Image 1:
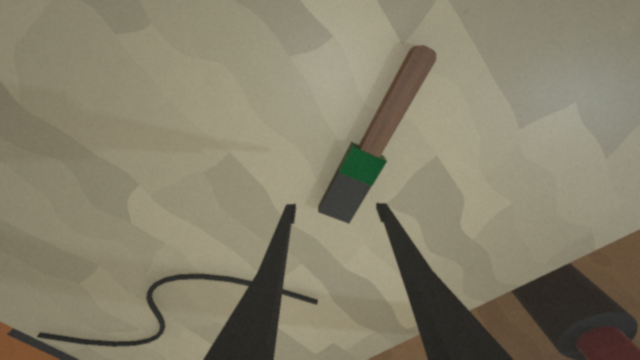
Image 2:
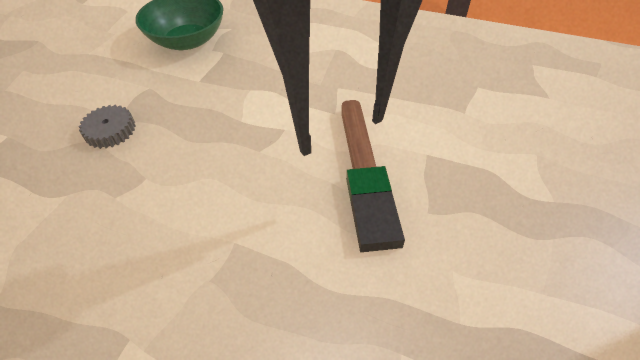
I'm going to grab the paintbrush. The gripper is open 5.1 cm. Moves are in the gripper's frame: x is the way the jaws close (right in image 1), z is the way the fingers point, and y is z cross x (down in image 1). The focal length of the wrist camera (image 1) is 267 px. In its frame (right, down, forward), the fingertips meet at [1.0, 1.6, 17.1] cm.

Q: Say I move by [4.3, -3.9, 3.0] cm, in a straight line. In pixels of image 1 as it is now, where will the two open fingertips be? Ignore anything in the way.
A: [360, 133] and [435, 132]

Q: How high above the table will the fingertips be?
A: 4.6 cm

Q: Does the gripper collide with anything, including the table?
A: No

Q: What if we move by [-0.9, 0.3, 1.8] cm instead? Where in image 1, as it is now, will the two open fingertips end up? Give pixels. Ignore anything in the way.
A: [286, 196] and [358, 195]

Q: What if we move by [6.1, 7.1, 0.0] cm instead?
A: [381, 284] and [449, 283]

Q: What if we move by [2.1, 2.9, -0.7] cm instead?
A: [328, 247] and [405, 247]

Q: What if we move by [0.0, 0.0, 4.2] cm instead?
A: [300, 177] and [365, 176]

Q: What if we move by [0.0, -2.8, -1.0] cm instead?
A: [292, 172] and [383, 171]

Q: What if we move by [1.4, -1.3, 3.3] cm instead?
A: [317, 166] and [387, 165]

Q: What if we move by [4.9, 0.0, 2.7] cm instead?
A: [365, 185] and [435, 184]

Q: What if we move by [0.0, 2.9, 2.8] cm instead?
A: [300, 218] and [366, 217]
